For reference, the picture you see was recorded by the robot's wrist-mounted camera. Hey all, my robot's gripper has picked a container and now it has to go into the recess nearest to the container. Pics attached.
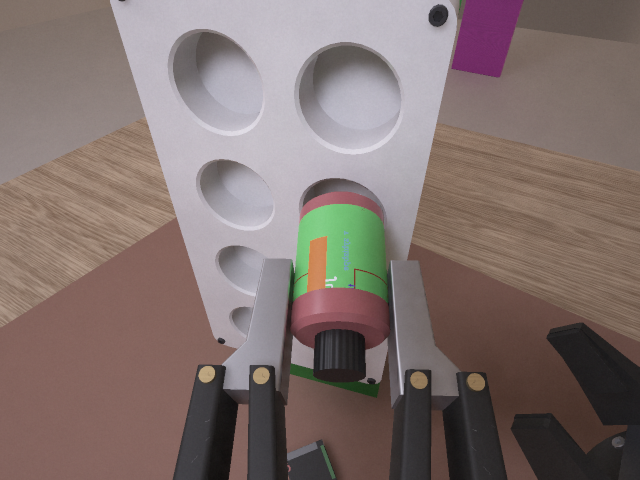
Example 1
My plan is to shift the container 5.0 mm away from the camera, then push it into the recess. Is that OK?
No. Tilt the container's tail end 17° left and 11° toward the camera, pivoting on its leading end. Then make that move, and guide it straight in.
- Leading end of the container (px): [341, 215]
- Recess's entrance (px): [341, 217]
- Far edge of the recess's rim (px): [330, 244]
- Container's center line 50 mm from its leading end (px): [339, 338]
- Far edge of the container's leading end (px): [331, 234]
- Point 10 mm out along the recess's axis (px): [335, 232]
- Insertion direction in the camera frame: [0.28, -0.65, 0.71]
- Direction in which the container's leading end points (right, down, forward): [0.04, -0.83, 0.55]
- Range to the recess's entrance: 16.3 cm
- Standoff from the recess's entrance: 5.0 mm
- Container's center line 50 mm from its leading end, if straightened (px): [301, 313]
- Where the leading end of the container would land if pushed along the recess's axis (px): [344, 207]
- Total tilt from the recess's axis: 20°
